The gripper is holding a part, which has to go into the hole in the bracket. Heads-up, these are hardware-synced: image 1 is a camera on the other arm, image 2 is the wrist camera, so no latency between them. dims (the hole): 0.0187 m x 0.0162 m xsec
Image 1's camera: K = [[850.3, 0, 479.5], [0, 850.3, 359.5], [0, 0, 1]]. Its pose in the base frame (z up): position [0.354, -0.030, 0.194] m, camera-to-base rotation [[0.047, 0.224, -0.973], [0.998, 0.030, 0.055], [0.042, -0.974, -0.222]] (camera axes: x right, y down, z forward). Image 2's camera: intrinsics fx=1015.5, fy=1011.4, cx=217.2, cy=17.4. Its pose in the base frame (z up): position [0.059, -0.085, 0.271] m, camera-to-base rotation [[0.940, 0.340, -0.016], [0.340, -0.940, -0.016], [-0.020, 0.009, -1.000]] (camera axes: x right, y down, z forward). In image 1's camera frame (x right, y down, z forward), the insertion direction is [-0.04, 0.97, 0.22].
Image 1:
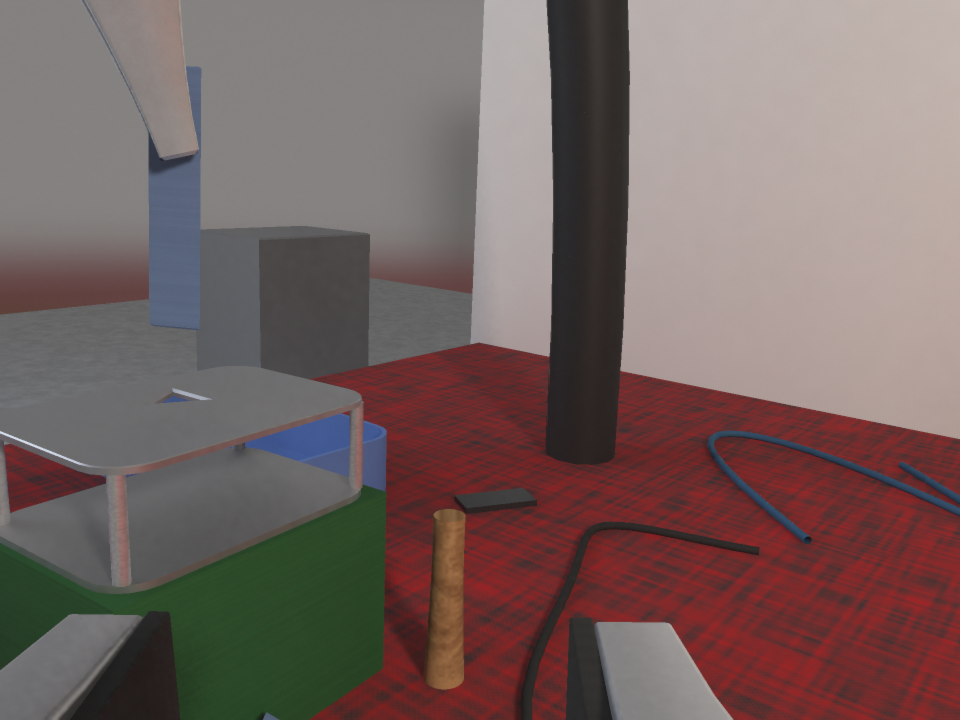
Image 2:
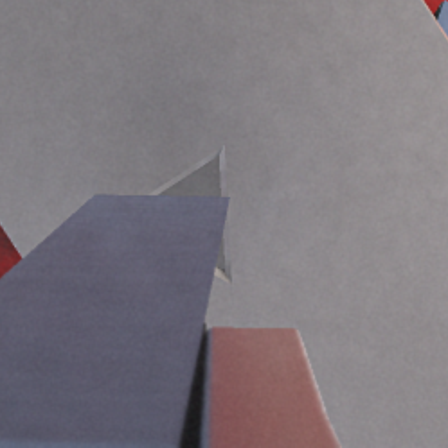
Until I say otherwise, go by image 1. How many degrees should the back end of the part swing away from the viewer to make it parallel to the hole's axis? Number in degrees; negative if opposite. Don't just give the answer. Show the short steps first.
If it were straight, the part would be seen about 79° from end-on
It's seen about 81° from end-on
Its back end leans 81 - 79 = 2° away from the viewer, so its tip points toward the viewer
So: -2

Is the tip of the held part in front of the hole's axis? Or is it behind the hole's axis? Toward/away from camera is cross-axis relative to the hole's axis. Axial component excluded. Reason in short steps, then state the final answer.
Tip at (181, 326), hole at (176, 397)
Gap along the axis ≈ 24.6 mm
Pushed straight in, it lands at (184, 394)
Its miss has a component of 1.8 px away from the viewer
Scale that way ≈ 0.75 px/mm
Offset = 1.8 / 0.75 = 2.4 mm
So: behind

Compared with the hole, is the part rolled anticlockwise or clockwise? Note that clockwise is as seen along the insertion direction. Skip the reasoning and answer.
clockwise

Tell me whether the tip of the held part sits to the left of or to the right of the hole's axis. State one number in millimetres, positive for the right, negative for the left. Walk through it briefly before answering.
Tip at (181, 326), hole at (176, 397)
Gap along the axis ≈ 24.6 mm
Pushed straight in, it lands at (184, 394)
Its miss has a component of 7.9 px to the right
Scale that way ≈ 3.03 px/mm
Offset = 7.9 / 3.03 = 2.6 mm
So: +2.6

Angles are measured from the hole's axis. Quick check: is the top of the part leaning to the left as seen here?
No.

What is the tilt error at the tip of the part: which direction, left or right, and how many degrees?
Left, 2°
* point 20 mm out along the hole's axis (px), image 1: (174, 340)
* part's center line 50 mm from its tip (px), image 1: (182, 178)
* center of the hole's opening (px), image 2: (187, 216)
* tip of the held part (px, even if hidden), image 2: (162, 234)
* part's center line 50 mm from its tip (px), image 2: (104, 342)
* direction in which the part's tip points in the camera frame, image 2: [0.04, 0.03, 1.00]
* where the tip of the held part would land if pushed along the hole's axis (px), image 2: (173, 199)

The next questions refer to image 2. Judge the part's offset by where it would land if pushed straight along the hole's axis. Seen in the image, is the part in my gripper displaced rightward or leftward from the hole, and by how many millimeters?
Leftward, 2.2 mm

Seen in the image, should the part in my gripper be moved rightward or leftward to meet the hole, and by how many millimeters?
Rightward, 2.2 mm

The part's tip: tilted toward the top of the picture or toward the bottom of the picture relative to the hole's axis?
down

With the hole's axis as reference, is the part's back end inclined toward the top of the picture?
yes
